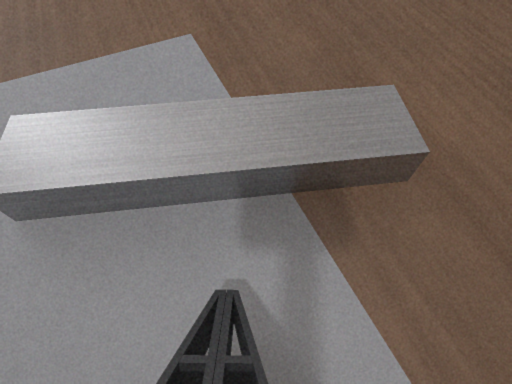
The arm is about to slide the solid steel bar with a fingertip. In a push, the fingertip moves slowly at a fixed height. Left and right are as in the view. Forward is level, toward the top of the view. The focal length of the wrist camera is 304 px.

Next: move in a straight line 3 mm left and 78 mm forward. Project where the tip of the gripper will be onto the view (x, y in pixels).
(228, 136)

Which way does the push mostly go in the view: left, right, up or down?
up

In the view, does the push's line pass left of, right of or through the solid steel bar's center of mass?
Right of it

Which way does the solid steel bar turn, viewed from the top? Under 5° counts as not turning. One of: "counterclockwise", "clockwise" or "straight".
counterclockwise
